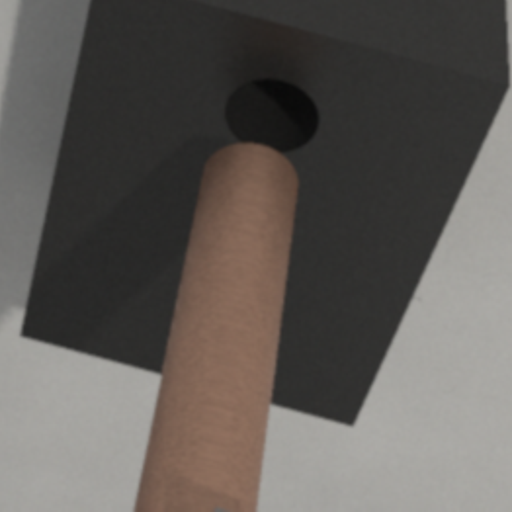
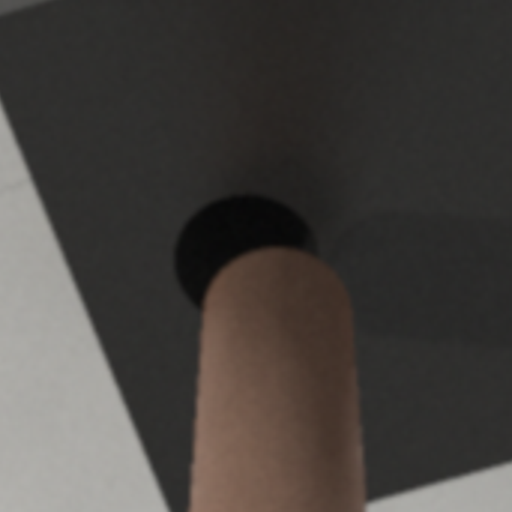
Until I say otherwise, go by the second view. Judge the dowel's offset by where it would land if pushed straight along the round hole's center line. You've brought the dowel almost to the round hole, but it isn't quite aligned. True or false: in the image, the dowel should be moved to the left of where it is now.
True
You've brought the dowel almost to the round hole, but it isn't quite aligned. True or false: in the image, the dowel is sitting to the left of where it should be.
False
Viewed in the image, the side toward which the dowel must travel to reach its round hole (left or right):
Left
